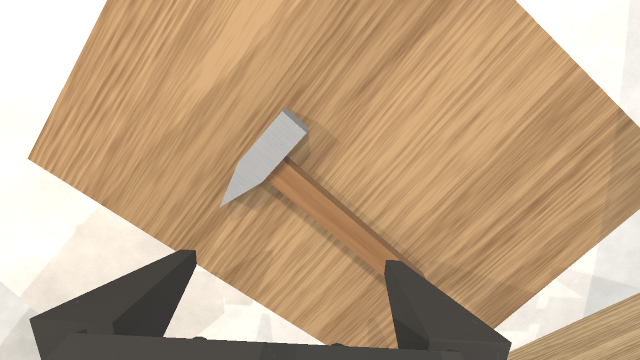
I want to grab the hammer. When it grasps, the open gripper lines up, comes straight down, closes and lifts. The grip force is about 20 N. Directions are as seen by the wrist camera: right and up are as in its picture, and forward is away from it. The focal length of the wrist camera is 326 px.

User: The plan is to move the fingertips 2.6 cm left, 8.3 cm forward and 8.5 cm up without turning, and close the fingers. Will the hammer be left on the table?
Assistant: Yes
